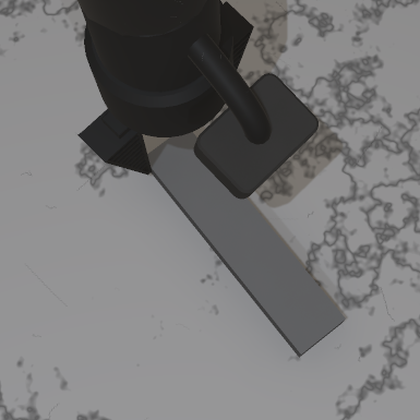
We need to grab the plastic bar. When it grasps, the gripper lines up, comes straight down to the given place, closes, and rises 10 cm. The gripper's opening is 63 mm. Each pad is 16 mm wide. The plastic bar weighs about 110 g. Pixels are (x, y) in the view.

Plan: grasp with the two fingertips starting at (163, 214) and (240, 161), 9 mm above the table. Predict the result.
It's held firmly, and lifts cleanly.
